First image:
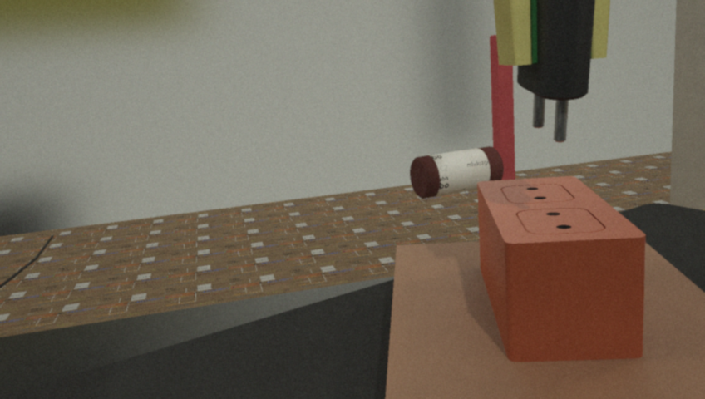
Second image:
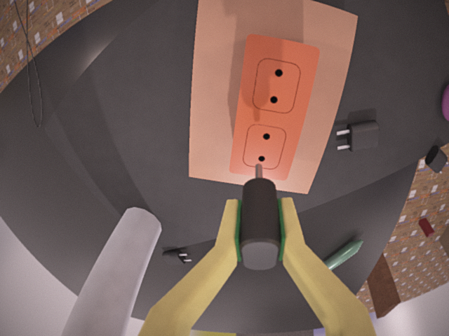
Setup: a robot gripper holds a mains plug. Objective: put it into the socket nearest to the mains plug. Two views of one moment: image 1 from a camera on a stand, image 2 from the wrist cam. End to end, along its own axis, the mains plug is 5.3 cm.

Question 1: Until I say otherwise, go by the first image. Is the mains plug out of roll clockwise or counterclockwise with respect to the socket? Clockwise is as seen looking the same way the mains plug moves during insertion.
counterclockwise
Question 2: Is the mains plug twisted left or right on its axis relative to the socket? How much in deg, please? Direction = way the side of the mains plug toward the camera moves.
right, 13°
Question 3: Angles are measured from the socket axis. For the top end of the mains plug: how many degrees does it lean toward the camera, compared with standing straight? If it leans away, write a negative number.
+8°
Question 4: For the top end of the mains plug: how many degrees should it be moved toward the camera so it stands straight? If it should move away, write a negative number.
-8°
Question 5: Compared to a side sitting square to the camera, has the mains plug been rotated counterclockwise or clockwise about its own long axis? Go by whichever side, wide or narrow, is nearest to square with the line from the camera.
counterclockwise
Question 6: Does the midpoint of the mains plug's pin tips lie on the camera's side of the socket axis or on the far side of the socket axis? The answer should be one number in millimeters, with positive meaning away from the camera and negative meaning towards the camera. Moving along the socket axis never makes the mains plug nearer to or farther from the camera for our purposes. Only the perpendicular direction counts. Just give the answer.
-4.2
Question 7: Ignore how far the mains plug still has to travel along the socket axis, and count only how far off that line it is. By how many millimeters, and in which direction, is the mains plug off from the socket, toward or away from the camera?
4.2 mm toward the camera
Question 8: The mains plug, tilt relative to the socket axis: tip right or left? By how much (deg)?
left, 4°
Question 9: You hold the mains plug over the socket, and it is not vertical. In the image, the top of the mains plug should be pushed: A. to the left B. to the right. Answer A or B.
A
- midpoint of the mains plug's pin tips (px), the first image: (548, 133)
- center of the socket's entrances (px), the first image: (558, 220)
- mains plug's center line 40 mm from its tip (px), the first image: (554, 23)
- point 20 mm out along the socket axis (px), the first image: (558, 169)
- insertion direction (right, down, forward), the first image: [0.08, 0.97, 0.23]
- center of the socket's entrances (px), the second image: (264, 147)
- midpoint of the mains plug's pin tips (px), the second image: (259, 177)
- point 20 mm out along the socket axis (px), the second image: (265, 161)
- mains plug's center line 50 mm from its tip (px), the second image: (259, 251)
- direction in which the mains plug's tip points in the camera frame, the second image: [0.10, -0.66, 0.74]
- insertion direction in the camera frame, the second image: [0.11, -0.54, 0.84]
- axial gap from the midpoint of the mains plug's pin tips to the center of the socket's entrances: 34.6 mm
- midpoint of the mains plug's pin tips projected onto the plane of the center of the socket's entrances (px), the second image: (257, 151)
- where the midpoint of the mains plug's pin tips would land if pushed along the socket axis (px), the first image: (549, 223)
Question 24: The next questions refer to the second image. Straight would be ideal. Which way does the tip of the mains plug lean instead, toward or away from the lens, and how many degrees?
Toward the lens, 9°
